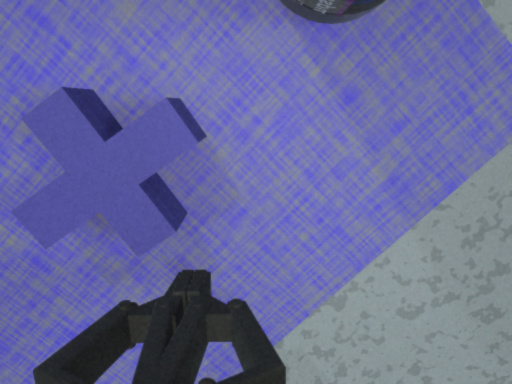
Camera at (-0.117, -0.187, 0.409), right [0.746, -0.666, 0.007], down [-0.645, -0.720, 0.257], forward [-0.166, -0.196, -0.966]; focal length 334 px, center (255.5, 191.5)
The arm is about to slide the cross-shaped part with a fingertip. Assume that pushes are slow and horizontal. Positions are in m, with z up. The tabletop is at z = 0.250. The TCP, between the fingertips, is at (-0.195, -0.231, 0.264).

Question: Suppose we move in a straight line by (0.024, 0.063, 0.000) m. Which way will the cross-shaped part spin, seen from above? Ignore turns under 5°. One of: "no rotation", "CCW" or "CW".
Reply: CCW

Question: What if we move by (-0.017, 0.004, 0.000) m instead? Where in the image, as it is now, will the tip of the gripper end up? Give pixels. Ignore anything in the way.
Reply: (164, 298)

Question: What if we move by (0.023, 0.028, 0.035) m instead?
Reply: (169, 243)

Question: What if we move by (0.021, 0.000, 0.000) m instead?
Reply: (226, 257)
